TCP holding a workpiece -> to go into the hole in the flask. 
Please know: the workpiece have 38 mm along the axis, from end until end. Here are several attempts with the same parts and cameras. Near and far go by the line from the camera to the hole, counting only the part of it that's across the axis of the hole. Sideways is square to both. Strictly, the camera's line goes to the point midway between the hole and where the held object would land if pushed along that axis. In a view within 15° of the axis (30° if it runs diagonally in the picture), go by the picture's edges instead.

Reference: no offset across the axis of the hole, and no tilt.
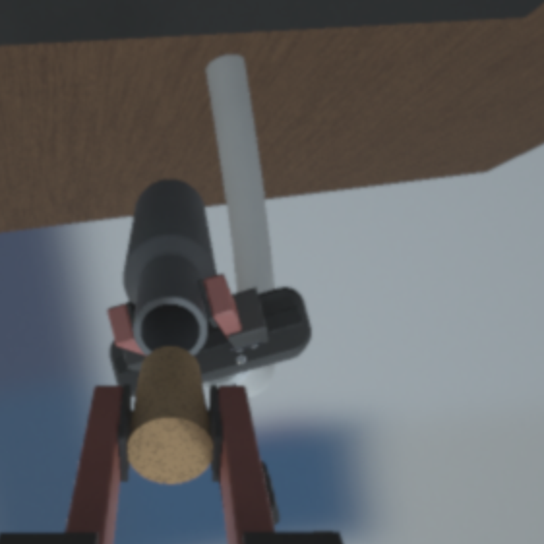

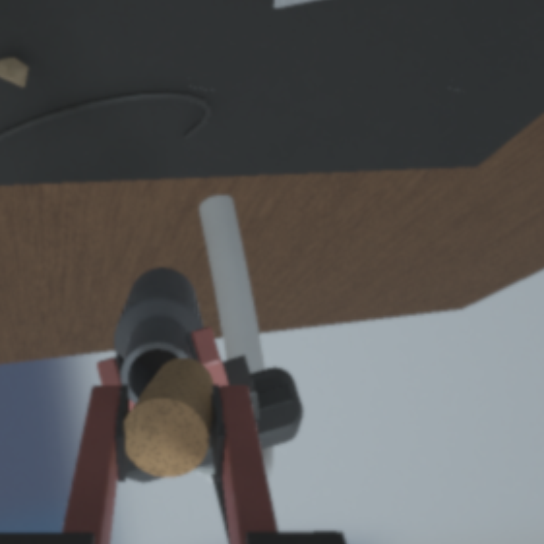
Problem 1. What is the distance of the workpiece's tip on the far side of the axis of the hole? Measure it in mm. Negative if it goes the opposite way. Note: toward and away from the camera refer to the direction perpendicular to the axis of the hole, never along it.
-4.5
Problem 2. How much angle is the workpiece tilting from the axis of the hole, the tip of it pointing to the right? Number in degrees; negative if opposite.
9
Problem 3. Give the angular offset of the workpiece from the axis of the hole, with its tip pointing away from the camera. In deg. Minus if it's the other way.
-1

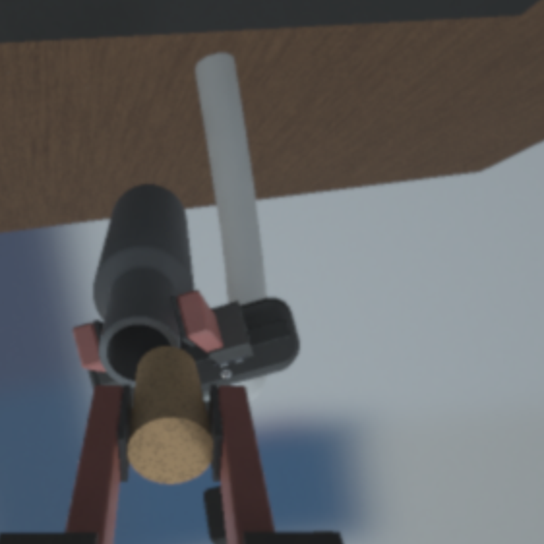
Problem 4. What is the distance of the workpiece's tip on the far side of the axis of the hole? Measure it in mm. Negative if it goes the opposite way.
1.5
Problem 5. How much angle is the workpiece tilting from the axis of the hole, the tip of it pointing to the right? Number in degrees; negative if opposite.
-1

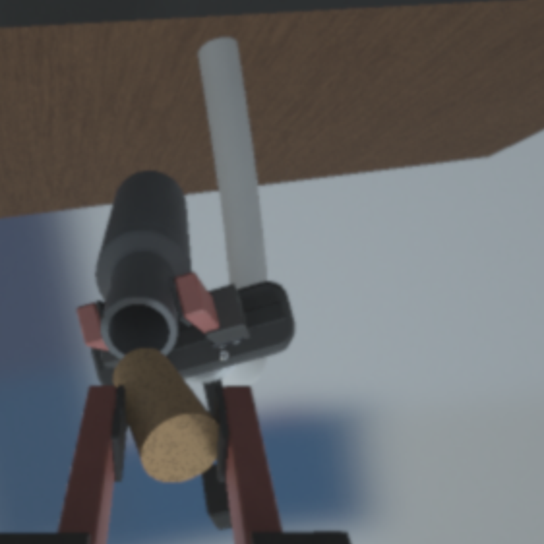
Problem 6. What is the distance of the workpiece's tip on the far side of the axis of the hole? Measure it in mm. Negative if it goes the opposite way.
1.5
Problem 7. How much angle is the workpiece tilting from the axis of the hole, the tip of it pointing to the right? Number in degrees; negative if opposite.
-18
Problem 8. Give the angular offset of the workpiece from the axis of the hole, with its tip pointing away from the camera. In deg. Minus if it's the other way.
4

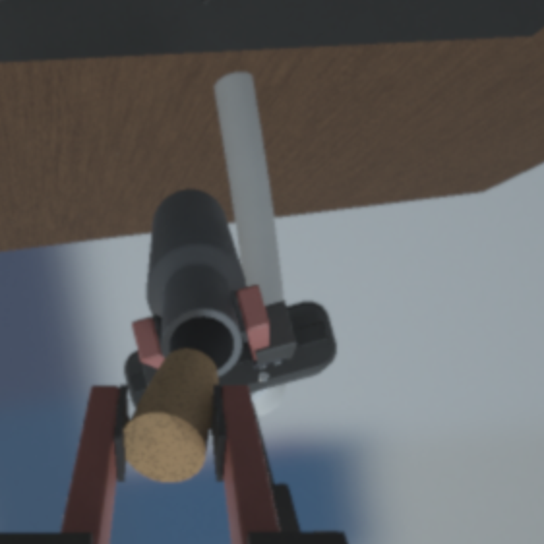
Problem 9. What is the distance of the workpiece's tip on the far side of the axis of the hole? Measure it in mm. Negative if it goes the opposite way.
3.8
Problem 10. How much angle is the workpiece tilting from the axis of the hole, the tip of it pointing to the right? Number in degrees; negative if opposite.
11
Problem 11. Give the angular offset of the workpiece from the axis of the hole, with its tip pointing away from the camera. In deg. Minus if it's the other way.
2

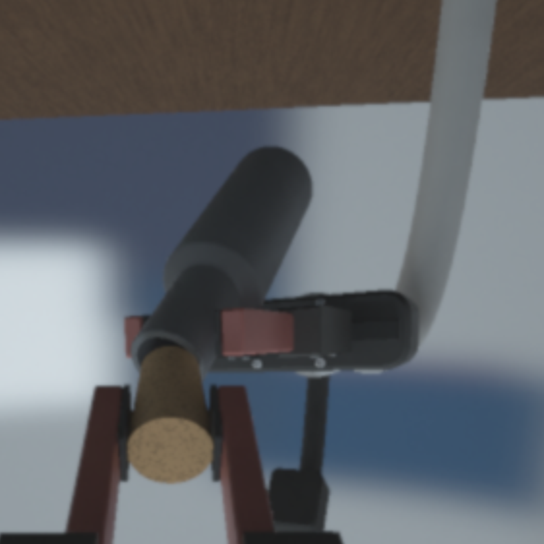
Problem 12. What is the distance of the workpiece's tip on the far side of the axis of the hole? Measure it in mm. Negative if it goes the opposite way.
-4.1
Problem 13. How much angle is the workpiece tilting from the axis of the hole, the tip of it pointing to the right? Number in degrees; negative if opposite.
-15
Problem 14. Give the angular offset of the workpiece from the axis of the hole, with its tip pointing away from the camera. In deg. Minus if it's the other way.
19

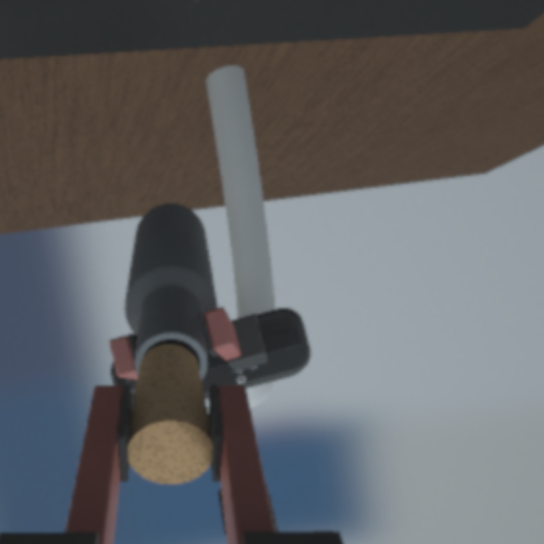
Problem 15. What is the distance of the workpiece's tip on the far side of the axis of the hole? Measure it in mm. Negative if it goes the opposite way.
-11.9
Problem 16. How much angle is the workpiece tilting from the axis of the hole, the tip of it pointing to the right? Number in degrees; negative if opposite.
-1
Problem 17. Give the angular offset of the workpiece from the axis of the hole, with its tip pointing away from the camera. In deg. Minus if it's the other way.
-2

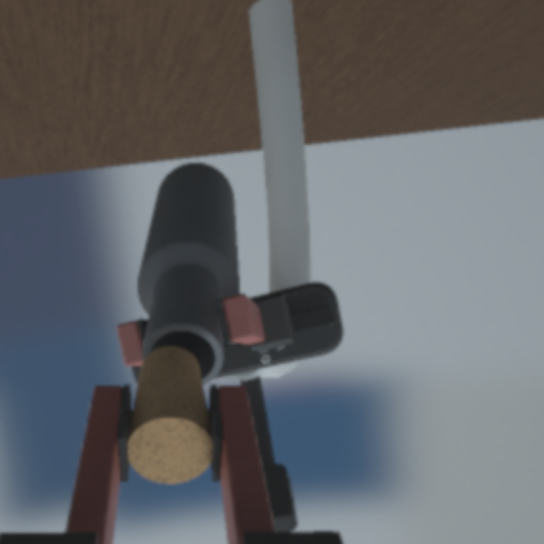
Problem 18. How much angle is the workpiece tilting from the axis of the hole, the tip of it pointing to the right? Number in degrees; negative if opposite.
-3
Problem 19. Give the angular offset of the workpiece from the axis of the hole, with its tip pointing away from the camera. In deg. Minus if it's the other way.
5
